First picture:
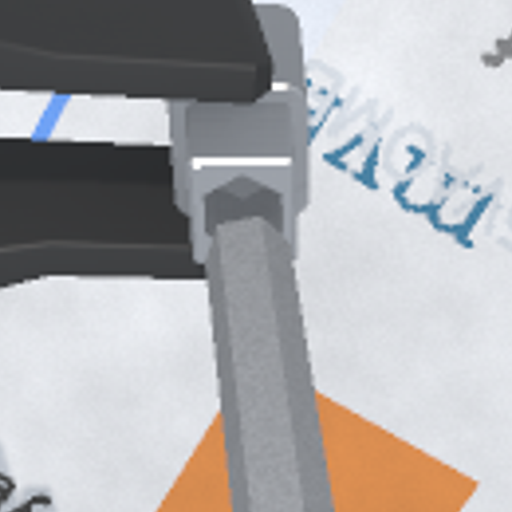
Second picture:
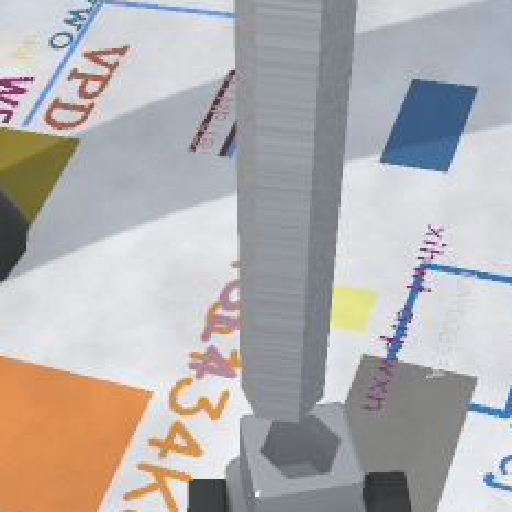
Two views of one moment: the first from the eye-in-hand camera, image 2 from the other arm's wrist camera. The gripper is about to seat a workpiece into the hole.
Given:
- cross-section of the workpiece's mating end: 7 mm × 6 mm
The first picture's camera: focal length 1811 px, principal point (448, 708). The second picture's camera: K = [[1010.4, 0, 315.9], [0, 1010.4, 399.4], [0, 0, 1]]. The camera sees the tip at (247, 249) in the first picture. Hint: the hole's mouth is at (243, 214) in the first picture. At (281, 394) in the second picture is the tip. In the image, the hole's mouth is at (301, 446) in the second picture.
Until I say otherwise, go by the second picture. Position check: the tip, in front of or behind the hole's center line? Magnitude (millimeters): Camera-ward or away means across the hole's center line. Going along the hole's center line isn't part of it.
in front, 0.4 mm
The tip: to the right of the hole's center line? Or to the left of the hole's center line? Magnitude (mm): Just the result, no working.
left, 2.0 mm
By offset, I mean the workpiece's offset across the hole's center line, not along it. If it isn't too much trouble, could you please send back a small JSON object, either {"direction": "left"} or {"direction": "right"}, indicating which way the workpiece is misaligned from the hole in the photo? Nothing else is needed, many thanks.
{"direction": "left"}
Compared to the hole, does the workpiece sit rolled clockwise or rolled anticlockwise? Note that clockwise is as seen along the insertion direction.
clockwise
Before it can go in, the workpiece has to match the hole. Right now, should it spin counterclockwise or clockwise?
counterclockwise
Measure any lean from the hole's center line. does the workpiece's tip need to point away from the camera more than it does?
yes
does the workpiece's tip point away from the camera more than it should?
no
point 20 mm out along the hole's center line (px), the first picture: (251, 360)
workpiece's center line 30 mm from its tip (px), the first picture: (280, 495)
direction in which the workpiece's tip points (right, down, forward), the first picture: [-0.15, -0.73, 0.66]
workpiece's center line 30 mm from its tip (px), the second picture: (292, 84)
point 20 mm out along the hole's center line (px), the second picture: (313, 299)
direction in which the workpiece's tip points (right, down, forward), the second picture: [-0.05, 0.62, 0.78]
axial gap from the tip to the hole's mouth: 8.2 mm
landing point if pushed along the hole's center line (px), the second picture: (279, 448)
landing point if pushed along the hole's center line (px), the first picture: (244, 193)
